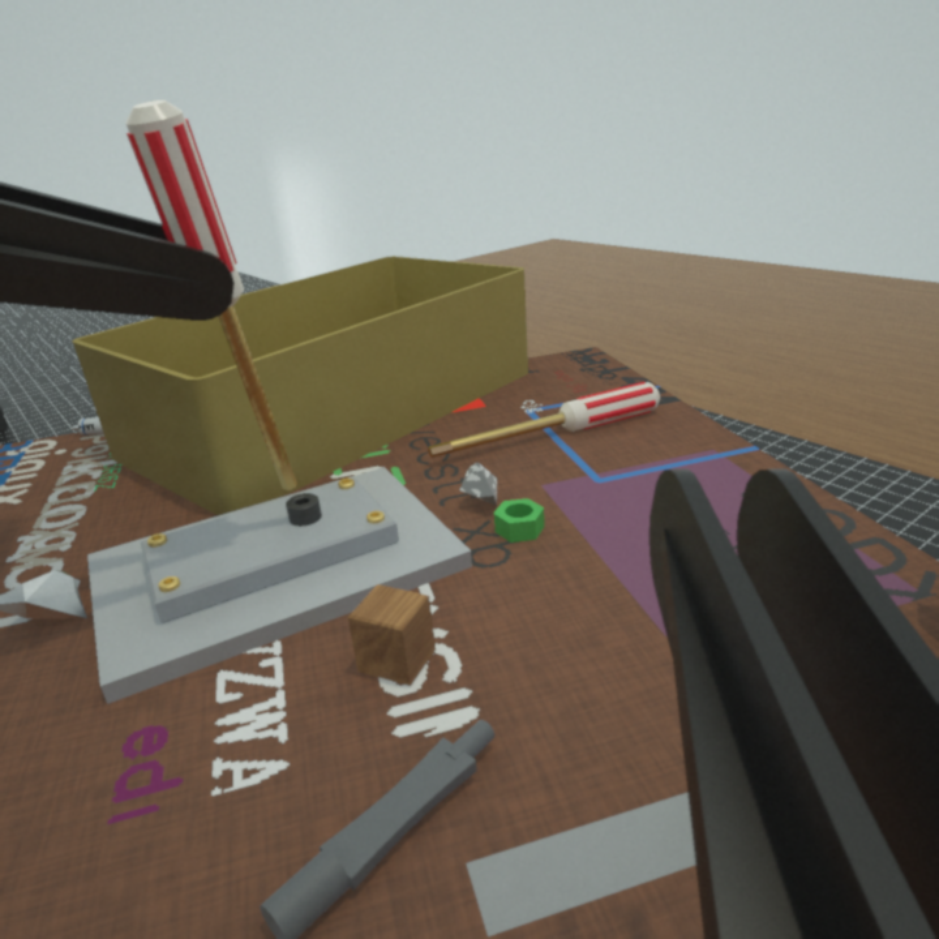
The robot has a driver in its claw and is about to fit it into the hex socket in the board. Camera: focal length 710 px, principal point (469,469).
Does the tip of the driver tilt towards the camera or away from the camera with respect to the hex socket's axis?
away
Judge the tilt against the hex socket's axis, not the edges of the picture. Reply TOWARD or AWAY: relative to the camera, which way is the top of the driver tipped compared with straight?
TOWARD
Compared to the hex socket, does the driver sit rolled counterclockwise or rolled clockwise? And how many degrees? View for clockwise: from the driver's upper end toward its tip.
Hard to tell from this view: somewhere between 8° clockwise and 31° counterclockwise. A closer look or another angle would help.
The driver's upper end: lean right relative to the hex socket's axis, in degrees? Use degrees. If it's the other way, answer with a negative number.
-6
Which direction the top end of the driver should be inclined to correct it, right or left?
It should be inclined to the right.
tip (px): (290,486)
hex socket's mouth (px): (302,500)
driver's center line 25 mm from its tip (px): (267,426)
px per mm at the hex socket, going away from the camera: 1.3
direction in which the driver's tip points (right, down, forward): [0.14, 0.79, 0.60]
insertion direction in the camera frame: [0.07, 0.89, 0.45]
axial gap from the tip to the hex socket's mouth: 0.007 m
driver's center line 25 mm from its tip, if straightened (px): (275,419)
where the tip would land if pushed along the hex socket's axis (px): (293,503)
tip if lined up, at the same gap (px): (298,483)
